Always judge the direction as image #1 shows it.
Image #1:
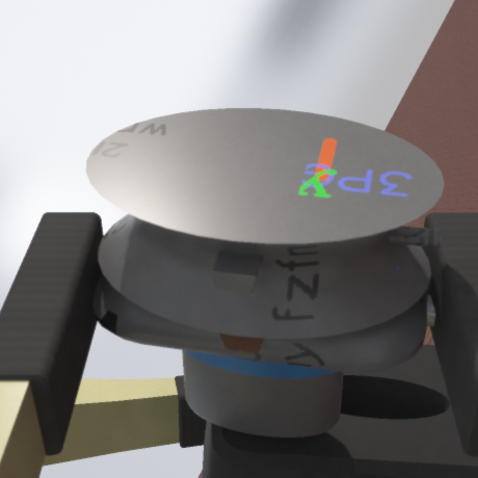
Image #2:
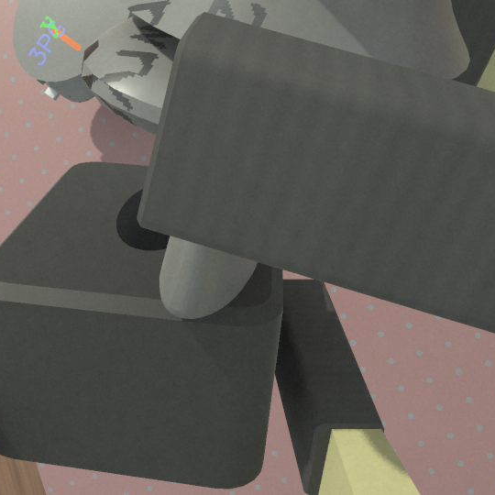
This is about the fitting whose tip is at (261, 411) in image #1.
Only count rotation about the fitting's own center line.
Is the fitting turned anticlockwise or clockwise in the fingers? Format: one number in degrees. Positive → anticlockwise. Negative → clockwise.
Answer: -11

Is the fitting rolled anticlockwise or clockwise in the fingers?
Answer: clockwise

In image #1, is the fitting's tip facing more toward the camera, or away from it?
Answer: away
